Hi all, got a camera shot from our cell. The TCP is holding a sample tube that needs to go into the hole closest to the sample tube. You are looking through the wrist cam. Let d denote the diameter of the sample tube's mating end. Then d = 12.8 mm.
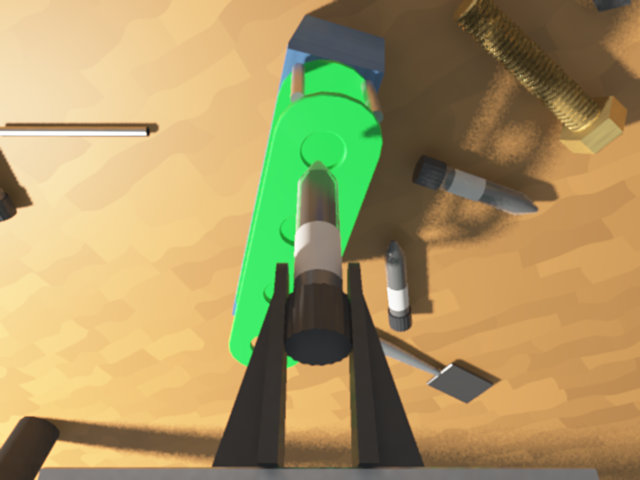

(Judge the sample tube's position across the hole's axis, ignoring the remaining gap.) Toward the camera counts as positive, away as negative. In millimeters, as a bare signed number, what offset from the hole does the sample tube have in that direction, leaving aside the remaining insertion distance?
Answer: 1
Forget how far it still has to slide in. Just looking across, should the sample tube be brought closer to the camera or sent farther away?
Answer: farther away
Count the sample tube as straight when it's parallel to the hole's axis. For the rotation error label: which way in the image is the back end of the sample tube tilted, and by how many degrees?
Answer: Left, 2°
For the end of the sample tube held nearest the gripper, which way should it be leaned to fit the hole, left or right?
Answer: right
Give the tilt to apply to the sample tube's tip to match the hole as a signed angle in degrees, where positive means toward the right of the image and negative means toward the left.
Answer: -2°
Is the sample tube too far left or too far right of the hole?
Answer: left
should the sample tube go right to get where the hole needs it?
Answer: yes
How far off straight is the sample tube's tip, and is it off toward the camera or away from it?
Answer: 6°, toward the camera
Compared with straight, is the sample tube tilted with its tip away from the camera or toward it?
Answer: It's tilted with its tip toward the camera.
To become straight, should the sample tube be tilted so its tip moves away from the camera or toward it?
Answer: It should be tilted so its tip moves away from the camera.
